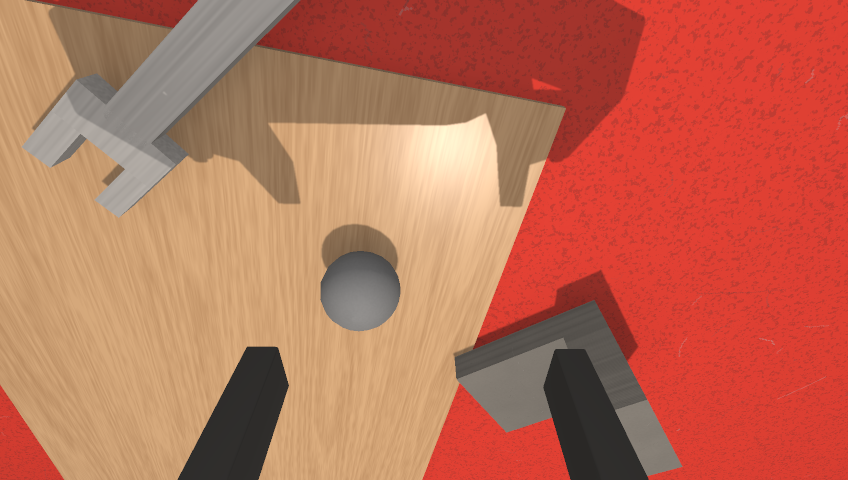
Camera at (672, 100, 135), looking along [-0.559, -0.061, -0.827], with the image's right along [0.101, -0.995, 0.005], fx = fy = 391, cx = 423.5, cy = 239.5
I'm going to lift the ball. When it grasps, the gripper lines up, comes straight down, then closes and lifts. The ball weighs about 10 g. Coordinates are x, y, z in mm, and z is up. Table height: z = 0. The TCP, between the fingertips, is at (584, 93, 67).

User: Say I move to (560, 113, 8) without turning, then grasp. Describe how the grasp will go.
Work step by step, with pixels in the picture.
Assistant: Open fingertips: (281, 286) and (450, 287)
Their height above the table: 8 mm
Way in: clear.
The fingers overlap it by 24 mm from their tips.
Width at the pads: 31 mm
Once gripped, the pads press on it head-on.
Weight: about 10 g
Center of mass: (360, 290), 5 mm horizontally from the middle of where it's gripped
The pads can hold that.
Answer: It's held firmly, and lifts cleanly.

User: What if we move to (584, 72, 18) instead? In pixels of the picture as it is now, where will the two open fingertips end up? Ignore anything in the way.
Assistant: (375, 263) and (565, 265)

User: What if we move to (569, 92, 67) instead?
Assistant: (291, 400) and (537, 402)

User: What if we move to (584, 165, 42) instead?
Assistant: (69, 288) and (301, 290)

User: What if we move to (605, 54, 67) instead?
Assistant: (432, 323) and (721, 325)

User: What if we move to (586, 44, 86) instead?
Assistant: (471, 440) and (774, 441)

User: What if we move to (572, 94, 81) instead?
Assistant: (268, 442) and (546, 443)

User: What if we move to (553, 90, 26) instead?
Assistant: (328, 332) and (507, 333)

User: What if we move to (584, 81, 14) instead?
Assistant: (354, 254) and (540, 257)
